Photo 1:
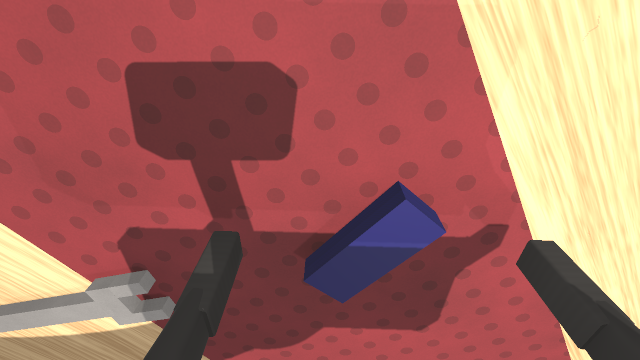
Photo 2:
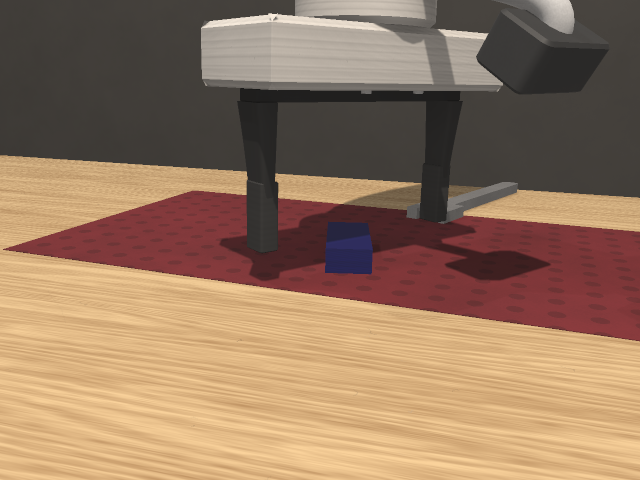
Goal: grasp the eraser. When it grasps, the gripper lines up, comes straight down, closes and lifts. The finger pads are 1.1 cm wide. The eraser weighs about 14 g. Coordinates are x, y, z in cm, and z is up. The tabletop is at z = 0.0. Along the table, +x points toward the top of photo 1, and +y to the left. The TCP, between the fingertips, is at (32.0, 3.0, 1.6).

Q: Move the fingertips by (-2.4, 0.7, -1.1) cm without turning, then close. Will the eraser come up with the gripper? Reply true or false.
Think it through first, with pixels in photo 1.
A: Open fingertips: (240, 265) and (472, 272)
Their height above the table: 0.6 cm
Way in: clear.
The fingers overlap it by 0.7 cm from their tips.
Width at the pads: 3.4 cm
Once gripped, the pads press on it about 5° from head-on.
Weight: about 14 g
Center of mass: (368, 247), 1.8 cm horizontally from the middle of where it's gripped
The pads can hold that.
Answer: true
